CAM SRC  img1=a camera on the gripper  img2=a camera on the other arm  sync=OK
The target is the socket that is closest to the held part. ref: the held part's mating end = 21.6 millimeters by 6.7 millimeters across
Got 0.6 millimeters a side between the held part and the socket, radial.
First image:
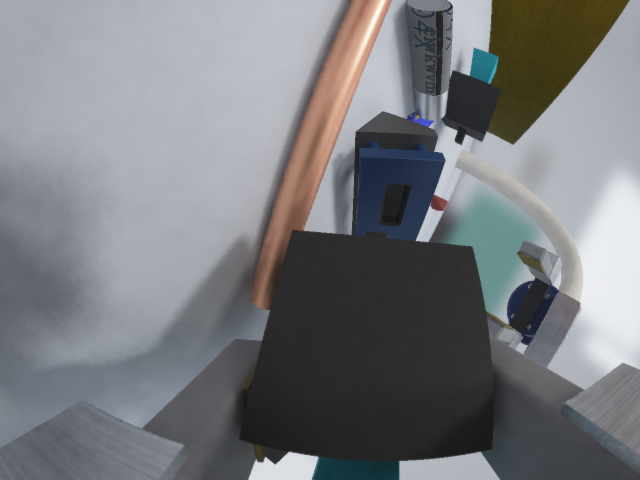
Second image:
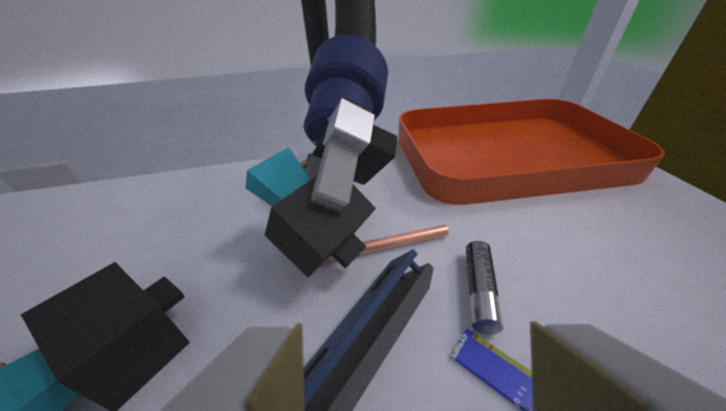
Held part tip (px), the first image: (372, 250)
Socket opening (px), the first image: (393, 206)
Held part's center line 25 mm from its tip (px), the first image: (369, 321)
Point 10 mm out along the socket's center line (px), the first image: (397, 226)
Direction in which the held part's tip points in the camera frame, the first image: [0.14, -0.82, 0.55]
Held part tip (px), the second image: (356, 257)
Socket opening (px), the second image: (382, 278)
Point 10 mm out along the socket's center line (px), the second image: (372, 267)
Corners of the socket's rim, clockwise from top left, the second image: (388, 268), (394, 265), (375, 289), (370, 291)
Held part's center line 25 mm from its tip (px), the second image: (331, 232)
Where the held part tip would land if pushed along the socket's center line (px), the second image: (376, 280)
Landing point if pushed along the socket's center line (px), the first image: (369, 203)

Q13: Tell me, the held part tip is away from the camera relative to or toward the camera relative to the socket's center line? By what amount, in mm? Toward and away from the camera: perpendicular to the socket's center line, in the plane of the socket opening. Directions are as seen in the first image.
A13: 4 mm toward

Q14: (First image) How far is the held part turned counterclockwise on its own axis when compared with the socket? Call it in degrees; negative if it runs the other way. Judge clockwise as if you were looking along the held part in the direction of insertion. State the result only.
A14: -1.5

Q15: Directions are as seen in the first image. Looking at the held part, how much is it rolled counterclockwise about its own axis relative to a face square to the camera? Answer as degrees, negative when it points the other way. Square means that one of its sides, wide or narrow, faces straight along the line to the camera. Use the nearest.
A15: -6.6

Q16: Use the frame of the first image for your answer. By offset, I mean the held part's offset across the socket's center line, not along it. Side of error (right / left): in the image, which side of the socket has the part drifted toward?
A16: Left

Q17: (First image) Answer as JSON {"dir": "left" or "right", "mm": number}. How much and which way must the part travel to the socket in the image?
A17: {"dir": "right", "mm": 10}

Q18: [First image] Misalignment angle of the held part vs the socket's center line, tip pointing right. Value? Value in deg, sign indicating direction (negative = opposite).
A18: 4.5

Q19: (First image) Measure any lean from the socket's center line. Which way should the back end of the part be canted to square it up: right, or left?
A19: It should be canted right.

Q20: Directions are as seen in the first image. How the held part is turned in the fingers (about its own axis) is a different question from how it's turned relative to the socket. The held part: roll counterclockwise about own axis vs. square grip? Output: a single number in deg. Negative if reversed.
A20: -0.2

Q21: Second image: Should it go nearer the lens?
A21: Yes

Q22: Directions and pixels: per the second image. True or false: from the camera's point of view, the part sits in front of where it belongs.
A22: False
